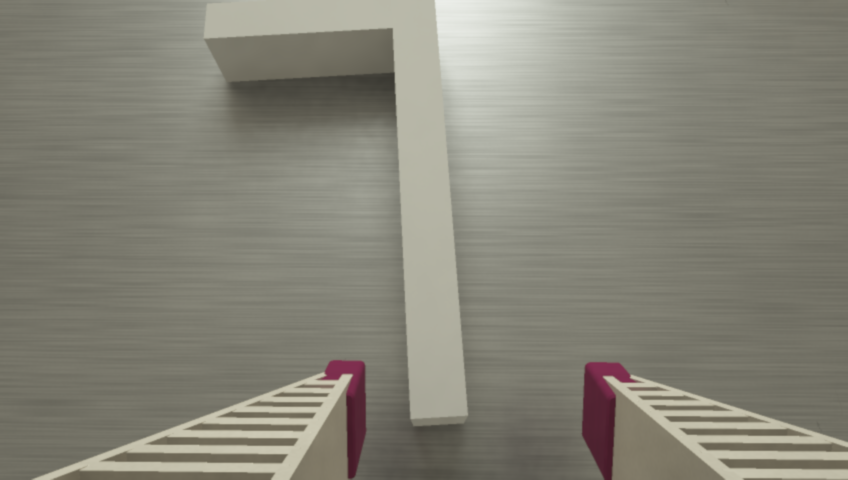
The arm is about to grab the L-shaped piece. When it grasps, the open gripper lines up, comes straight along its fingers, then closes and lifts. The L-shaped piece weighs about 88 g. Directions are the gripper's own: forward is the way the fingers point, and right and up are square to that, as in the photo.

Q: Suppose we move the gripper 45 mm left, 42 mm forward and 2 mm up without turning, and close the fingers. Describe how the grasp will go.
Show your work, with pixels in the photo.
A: Open fingertips: (243, 338) and (413, 339)
Their height above the table: 10 mm
Way in: a finger hits the L-shaped piece at (438, 400).
Answer: A finger hits the L-shaped piece on the way in.

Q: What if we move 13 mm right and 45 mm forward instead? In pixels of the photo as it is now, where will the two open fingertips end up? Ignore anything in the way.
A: (421, 343) and (590, 345)

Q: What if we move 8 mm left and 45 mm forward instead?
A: (356, 342) and (525, 344)
